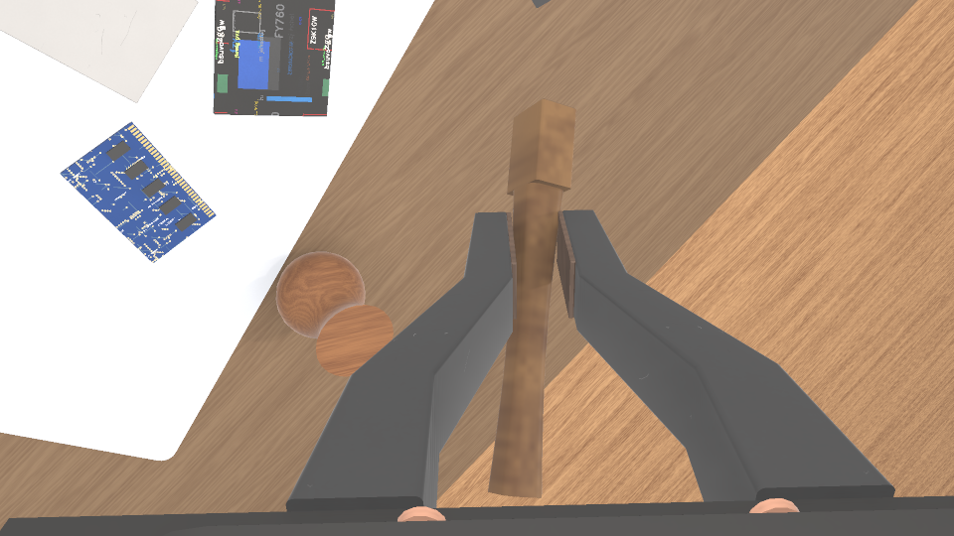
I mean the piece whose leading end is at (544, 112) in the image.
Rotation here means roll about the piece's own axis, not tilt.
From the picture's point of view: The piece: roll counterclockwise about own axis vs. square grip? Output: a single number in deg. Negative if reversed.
-28
